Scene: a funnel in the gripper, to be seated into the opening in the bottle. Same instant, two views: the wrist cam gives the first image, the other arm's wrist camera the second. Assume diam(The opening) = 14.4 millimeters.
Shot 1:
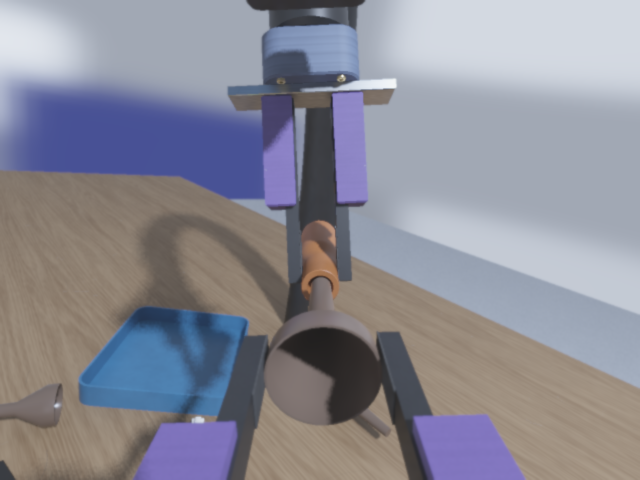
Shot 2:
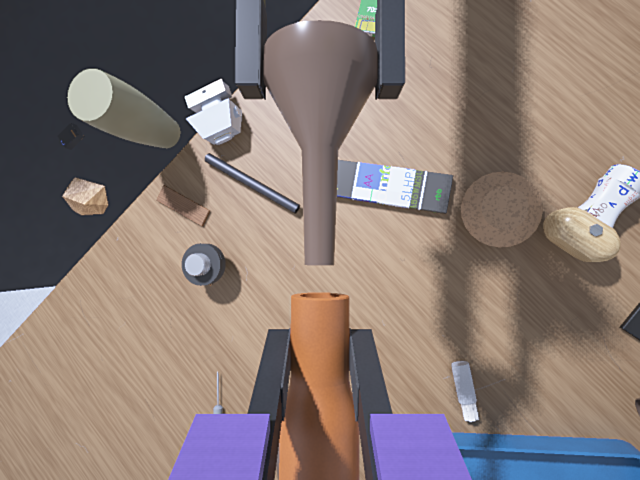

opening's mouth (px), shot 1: x=320, y=287
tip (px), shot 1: x=320, y=286
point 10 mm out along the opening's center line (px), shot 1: x=320, y=295
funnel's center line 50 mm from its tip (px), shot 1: x=322, y=339
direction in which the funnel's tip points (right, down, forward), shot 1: [-0.01, -0.29, 0.96]
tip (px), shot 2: x=319, y=265
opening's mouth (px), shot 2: x=320, y=295
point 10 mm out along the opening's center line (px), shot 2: x=320, y=267
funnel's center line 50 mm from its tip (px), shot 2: x=320, y=119
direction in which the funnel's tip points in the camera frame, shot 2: [-0.01, 1.00, -0.03]
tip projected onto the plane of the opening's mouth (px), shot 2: x=319, y=297
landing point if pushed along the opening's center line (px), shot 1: x=320, y=278

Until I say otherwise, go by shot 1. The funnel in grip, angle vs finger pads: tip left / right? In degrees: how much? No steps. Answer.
0°

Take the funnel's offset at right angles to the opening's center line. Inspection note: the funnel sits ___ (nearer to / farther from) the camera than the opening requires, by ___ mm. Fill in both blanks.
Nearer to, 5 mm

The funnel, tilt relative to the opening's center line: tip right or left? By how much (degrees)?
0°
